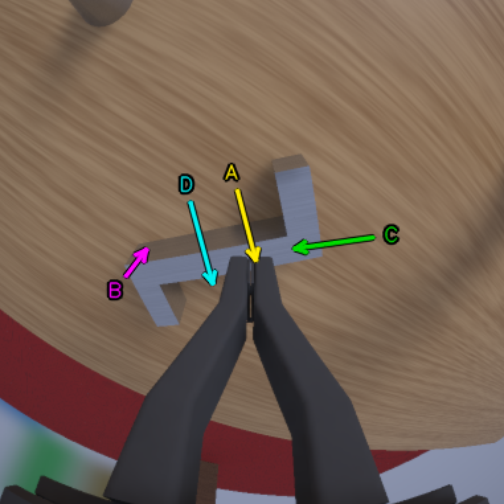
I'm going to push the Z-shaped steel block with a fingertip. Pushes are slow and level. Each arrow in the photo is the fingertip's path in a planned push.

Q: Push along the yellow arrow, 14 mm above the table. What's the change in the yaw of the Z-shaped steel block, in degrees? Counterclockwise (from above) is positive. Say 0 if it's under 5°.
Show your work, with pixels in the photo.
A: The push goes from (237, 190) to (255, 260).
In the photo, it goes mostly down.
The center of mass is at (220, 250).
The push's line passes right of the center of mass.
Pushing down, right of the center of mass, turns it clockwise.
Answer: -24
